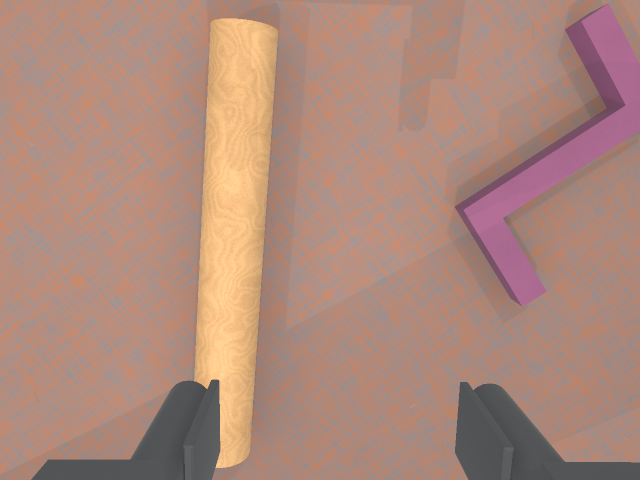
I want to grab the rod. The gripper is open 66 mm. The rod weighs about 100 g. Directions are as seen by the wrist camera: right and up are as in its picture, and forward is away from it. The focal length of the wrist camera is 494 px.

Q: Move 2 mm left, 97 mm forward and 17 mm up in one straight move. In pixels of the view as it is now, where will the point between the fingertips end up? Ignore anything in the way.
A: (326, 308)

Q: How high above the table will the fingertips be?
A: 39 mm

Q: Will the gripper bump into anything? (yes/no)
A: no

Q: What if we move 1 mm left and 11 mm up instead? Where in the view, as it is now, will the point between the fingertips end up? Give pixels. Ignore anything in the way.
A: (336, 378)

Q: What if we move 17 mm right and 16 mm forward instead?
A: (391, 398)

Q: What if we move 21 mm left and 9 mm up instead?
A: (263, 385)

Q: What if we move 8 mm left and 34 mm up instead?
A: (312, 294)

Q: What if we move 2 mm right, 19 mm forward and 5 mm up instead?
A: (344, 380)

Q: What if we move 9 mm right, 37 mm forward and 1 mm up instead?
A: (359, 376)

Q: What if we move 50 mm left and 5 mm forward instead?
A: (164, 410)
